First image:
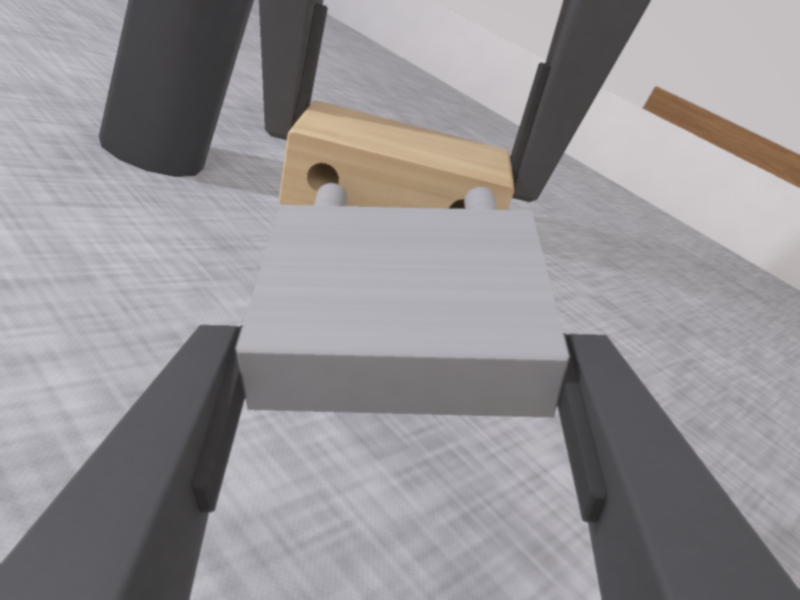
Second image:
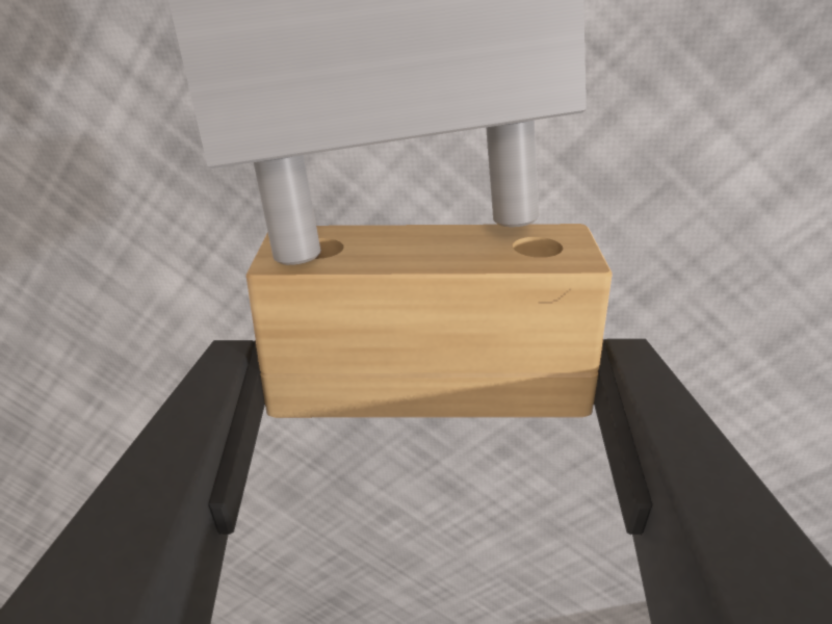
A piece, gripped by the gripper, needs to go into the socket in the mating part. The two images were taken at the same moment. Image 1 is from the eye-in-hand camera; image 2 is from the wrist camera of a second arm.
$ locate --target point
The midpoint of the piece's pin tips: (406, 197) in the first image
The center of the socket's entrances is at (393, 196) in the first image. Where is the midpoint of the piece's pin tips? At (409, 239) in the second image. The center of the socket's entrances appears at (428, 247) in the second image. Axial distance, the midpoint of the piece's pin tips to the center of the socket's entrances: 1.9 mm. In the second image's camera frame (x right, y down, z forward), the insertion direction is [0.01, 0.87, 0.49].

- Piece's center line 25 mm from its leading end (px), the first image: (404, 262)
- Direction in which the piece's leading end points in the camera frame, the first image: [0.02, -0.63, 0.78]
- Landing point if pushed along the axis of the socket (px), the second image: (409, 251)
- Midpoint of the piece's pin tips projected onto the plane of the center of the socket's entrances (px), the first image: (406, 194)
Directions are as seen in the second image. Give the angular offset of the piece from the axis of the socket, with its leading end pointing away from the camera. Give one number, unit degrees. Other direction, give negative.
-7
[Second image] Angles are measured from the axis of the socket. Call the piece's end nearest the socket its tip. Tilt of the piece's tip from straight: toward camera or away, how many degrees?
Toward, 7°
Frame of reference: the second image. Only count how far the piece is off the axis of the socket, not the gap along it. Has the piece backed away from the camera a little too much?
No
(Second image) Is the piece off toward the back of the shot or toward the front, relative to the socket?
Toward the front
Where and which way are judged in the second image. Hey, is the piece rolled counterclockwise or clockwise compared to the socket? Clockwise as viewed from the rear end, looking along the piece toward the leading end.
Counterclockwise
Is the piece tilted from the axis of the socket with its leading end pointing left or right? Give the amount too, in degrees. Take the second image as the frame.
6 degrees right
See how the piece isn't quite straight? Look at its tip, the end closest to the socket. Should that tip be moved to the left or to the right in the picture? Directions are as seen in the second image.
Left
